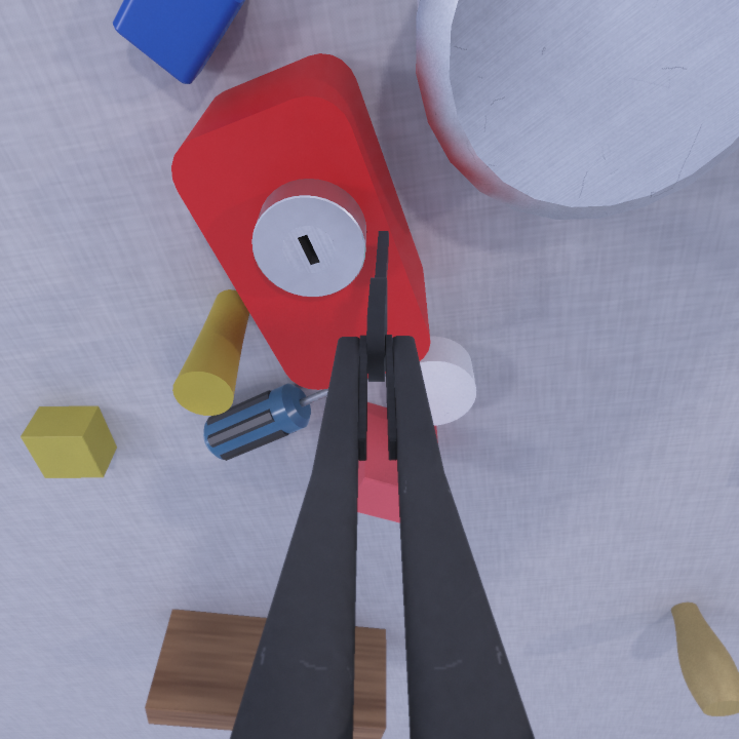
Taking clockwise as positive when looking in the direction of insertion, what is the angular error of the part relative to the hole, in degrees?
19°

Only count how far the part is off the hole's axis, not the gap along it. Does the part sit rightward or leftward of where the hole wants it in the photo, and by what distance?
Rightward, 20.2 mm

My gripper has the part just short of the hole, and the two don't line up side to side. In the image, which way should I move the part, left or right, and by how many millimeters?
Left, 20.2 mm

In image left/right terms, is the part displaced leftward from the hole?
No

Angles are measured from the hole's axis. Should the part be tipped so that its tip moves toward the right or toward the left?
Its tip should move toward the left.

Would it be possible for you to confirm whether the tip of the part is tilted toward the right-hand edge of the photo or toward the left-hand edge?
It is tilted toward the right-hand edge.

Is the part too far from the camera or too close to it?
Too close to the camera, by 6.6 mm.

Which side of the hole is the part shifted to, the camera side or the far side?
The camera side, 6.6 mm.

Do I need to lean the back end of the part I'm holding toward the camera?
Yes.

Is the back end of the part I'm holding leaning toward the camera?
No.

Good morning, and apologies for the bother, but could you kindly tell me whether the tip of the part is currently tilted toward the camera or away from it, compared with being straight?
Toward
